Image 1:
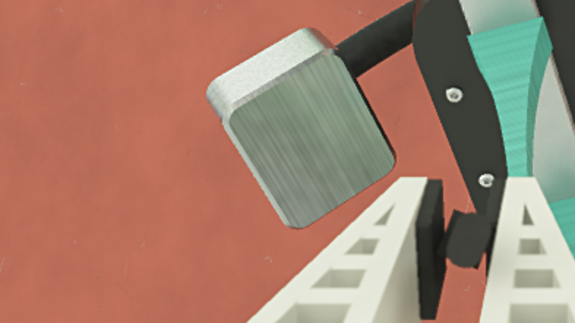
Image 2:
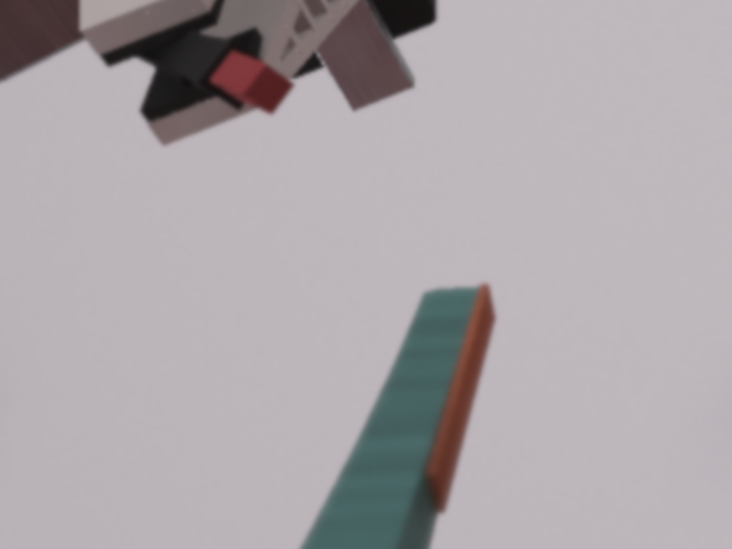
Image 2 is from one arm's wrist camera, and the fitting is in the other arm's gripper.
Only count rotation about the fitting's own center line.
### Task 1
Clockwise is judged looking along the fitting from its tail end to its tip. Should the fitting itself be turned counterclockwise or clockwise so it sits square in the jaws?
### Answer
counterclockwise
